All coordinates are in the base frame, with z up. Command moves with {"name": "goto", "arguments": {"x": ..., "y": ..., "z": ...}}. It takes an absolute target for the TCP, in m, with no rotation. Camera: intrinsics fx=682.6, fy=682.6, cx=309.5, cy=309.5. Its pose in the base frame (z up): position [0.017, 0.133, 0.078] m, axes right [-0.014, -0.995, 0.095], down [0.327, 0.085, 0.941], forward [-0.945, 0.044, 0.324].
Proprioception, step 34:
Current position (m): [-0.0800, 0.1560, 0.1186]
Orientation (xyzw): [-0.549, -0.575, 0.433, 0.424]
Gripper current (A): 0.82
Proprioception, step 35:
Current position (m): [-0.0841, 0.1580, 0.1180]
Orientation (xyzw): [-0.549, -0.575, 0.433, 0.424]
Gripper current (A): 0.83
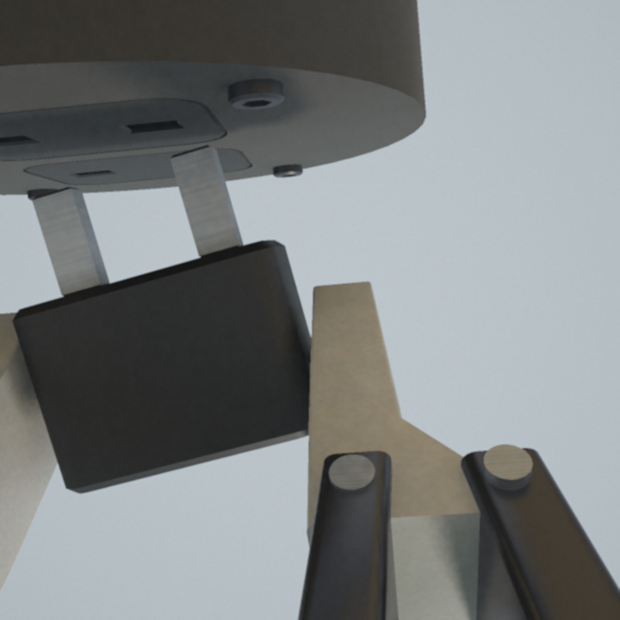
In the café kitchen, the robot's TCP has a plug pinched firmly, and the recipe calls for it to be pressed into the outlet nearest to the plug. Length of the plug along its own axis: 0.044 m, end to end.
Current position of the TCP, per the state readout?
[-0.0841, 0.1580, 0.1180]

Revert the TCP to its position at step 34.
{"name": "goto", "arguments": {"x": -0.0800, "y": 0.1560, "z": 0.1186}}
